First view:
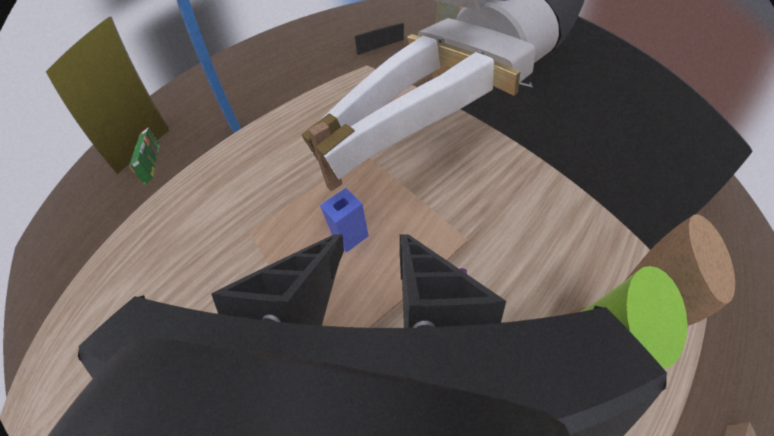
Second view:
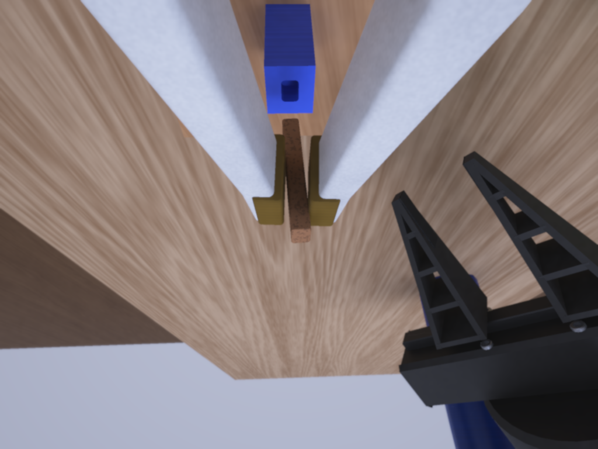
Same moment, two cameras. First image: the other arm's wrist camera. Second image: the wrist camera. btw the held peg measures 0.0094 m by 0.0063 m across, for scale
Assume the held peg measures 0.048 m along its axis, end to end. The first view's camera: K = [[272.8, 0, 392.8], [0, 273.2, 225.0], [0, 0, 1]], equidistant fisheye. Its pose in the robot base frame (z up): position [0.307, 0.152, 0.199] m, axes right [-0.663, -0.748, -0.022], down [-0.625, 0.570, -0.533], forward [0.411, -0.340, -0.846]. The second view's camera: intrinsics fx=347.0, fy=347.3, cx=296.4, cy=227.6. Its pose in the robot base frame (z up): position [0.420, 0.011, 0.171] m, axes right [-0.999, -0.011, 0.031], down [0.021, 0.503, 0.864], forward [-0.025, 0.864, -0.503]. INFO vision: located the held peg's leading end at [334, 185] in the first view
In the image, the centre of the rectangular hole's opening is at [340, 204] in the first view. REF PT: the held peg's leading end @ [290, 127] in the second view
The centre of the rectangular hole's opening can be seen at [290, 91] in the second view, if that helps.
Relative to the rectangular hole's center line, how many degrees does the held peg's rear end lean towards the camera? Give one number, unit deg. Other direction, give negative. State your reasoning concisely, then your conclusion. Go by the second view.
If it were straight, the held peg would be seen about 44° from end-on
It's seen about 45° from end-on
Its rear end leans 45 - 44 = 1° farther from the camera, so its tip points closer to the camera
Final answer: -1
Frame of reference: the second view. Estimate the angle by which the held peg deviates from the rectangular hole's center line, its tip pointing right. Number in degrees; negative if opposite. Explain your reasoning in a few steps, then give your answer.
Tip at [290, 127]
30 mm back along its center line: [296, 191]
If it were straight, that would be at [292, 190]
The difference has a component of 4.3 px right
At about 2.91 px/mm, that's 4.3 / 2.91 = 1.5 mm
Its rear end leans asin(1.5 / 30) = 3° that way, so its tip points left
Final answer: -3
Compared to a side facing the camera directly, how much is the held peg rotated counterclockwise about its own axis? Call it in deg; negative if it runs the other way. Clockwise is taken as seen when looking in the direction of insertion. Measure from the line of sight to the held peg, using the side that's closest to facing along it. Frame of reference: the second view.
-4
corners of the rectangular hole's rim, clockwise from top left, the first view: [331, 205], [343, 197], [349, 203], [337, 211]
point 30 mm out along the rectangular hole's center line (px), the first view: [332, 175]
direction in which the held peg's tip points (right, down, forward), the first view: [0.01, 0.49, 0.87]
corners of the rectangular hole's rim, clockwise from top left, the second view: [280, 80], [299, 80], [298, 101], [281, 101]
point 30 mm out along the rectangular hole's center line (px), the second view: [291, 145]
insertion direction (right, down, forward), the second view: [-0.03, -0.86, 0.50]
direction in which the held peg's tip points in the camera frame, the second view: [-0.08, -0.87, 0.48]
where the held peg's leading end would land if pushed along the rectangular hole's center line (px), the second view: [289, 91]
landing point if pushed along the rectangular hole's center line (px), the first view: [340, 204]
